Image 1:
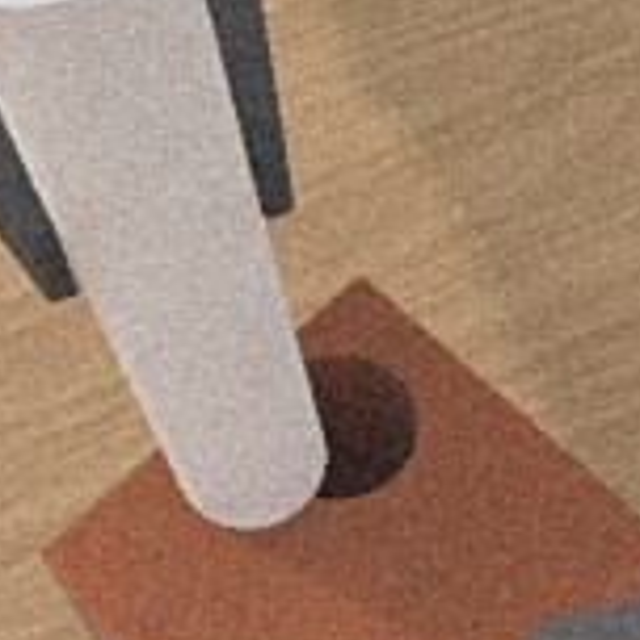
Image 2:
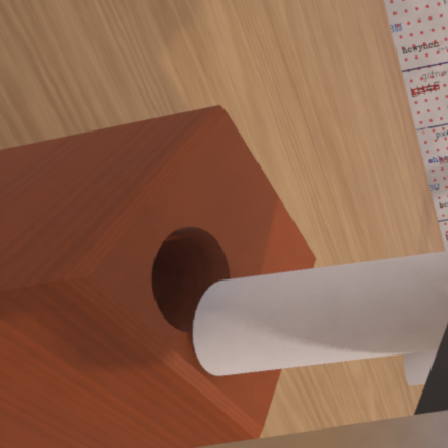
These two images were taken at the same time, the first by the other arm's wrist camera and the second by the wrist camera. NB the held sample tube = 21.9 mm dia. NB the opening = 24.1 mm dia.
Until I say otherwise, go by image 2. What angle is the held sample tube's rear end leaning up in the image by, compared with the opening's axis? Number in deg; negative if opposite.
-2
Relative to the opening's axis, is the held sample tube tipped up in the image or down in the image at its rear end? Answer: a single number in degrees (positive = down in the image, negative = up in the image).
2
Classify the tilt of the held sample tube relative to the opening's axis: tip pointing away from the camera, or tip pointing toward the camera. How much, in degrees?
toward, 2 degrees
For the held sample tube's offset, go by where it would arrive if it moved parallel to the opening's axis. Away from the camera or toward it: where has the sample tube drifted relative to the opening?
Away from it
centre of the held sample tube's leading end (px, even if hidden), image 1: [252, 461]
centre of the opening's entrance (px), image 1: [337, 425]
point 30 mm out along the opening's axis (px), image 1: [322, 325]
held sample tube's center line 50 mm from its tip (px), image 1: [189, 296]
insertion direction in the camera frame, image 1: [-0.03, 0.38, 0.93]
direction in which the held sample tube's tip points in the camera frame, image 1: [0.01, 0.35, 0.94]
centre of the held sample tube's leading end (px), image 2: [221, 326]
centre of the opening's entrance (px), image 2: [195, 278]
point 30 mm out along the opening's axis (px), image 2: [320, 256]
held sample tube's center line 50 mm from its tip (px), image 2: [426, 301]
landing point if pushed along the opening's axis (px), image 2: [218, 327]
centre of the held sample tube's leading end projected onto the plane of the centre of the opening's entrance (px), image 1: [252, 463]
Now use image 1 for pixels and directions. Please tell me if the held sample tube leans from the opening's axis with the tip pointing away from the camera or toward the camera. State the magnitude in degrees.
away, 1 degree
